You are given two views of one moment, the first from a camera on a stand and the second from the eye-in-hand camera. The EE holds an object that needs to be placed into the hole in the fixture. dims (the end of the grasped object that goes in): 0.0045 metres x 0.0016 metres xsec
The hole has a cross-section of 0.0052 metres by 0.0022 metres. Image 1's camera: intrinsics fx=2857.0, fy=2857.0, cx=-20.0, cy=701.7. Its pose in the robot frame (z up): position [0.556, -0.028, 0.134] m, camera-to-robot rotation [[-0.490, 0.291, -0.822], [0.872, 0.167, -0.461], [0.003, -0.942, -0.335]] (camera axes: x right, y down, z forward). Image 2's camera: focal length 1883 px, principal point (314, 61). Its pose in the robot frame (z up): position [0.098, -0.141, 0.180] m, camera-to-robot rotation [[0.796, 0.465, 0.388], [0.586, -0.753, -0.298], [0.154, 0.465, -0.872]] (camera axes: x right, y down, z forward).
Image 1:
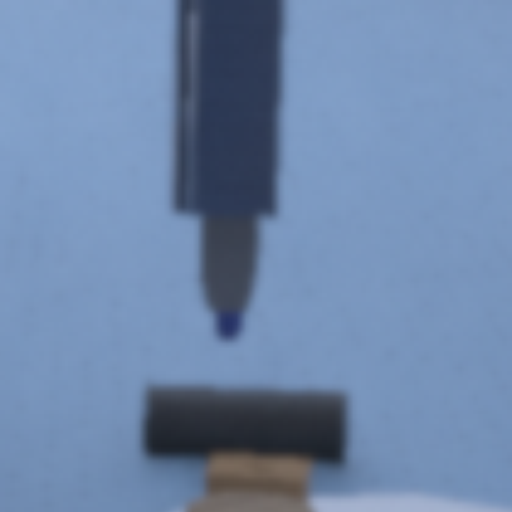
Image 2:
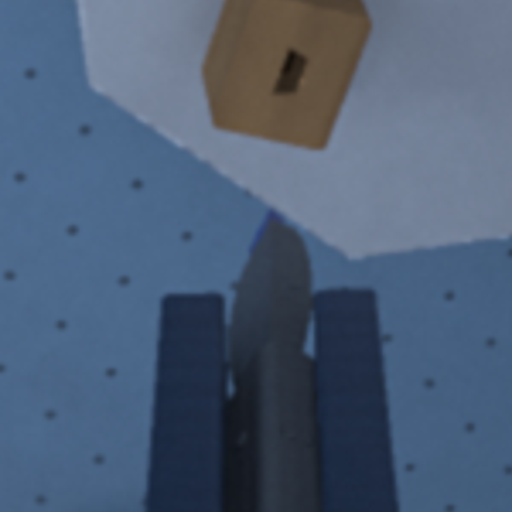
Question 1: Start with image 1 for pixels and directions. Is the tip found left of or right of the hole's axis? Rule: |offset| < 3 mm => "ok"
left
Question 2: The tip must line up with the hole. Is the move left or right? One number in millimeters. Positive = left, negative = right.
-5
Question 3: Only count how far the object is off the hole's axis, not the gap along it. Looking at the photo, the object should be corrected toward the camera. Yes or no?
Yes
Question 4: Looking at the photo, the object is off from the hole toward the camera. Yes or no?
No
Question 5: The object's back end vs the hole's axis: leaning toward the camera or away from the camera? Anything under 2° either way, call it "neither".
away
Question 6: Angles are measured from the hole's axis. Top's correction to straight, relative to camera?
7° toward the camera.
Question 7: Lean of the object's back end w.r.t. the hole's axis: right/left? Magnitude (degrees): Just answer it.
0°
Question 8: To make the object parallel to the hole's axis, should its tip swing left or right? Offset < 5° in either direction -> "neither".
neither
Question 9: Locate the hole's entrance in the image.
(258, 467)
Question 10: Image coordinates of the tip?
(226, 341)
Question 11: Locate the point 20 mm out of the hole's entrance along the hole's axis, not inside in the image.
(263, 338)
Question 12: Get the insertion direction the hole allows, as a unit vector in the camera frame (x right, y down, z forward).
[0.00, 0.94, 0.33]
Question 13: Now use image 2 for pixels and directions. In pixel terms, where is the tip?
(268, 220)
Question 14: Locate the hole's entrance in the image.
(291, 74)
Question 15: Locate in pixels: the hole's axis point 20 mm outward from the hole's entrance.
(324, 181)
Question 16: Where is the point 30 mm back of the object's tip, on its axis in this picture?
(271, 430)
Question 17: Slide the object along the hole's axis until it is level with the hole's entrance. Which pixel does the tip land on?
(243, 118)
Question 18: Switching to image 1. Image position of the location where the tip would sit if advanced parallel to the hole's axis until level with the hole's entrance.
(222, 460)
